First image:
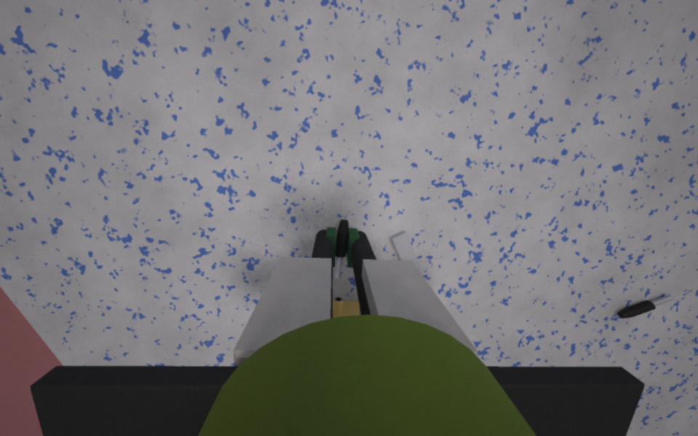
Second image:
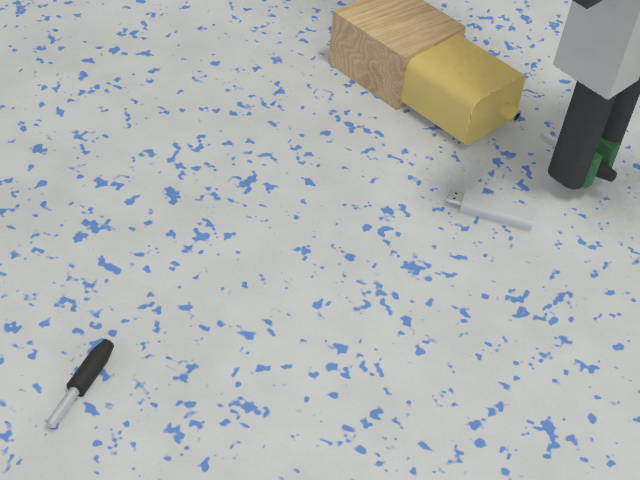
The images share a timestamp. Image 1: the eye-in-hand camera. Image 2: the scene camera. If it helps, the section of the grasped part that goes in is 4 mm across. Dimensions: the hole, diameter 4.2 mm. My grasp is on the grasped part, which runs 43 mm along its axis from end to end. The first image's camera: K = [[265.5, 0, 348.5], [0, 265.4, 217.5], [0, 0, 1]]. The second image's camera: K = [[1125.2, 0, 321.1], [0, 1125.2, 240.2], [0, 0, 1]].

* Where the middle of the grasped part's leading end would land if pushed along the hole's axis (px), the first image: [336, 297]
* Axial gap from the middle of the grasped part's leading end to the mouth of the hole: 15.4 mm
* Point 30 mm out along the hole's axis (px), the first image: [340, 259]

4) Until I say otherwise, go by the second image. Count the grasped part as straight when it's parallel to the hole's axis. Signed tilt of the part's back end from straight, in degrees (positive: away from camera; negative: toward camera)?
-6°

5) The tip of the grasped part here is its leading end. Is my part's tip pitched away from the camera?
Yes.

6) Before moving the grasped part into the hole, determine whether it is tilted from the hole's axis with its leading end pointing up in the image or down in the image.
Down
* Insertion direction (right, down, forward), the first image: [-0.06, 0.97, 0.25]
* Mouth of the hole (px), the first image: [338, 299]
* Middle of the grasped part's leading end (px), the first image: [337, 277]
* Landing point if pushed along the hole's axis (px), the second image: [517, 119]
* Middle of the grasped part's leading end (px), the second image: [542, 135]

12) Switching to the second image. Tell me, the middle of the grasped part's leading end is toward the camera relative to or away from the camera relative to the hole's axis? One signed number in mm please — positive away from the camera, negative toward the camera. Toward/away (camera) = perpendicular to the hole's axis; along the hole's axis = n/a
2.2

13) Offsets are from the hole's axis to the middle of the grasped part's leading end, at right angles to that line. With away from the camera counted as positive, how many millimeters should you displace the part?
-2.2 mm
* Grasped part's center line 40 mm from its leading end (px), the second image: [609, 174]
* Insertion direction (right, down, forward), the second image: [-0.69, -0.55, 0.47]
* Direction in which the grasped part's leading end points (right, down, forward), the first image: [-0.12, 0.93, 0.34]
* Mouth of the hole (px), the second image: [516, 116]

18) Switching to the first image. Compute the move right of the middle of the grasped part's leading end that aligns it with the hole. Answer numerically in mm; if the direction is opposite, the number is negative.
1.2

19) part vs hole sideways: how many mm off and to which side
1.2 mm, left

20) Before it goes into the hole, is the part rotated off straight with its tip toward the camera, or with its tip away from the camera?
It's rotated with its tip away from the camera.

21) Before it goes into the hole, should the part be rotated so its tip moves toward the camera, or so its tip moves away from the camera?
It should be rotated so its tip moves toward the camera.
